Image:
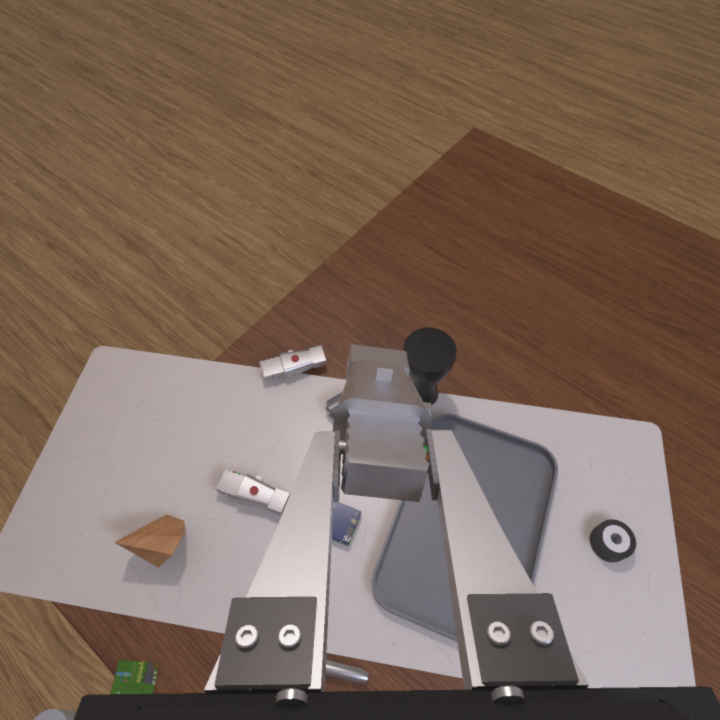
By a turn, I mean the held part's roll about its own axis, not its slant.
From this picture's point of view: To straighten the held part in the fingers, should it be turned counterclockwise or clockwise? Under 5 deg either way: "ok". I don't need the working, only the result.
counterclockwise
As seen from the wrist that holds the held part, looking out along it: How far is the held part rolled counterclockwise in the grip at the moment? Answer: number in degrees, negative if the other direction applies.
-9
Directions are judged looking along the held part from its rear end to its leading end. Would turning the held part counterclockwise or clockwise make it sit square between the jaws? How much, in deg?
9 deg counterclockwise
